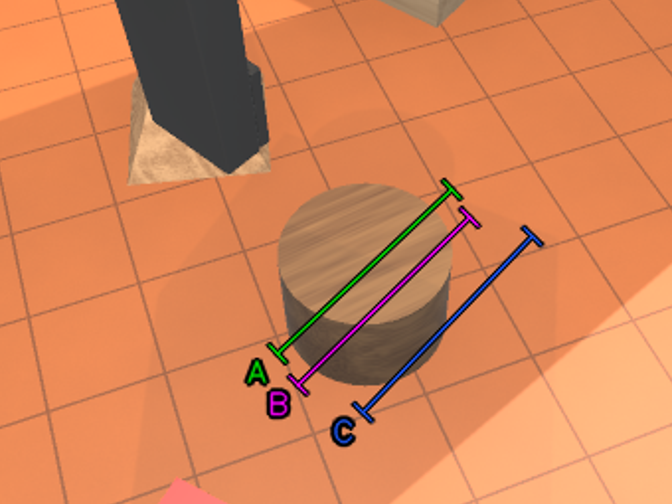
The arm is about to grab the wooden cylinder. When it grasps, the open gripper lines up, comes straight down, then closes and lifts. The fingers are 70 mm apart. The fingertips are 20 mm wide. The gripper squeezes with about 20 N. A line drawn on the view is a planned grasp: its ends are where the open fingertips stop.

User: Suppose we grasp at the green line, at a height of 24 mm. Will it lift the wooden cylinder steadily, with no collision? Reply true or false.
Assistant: true
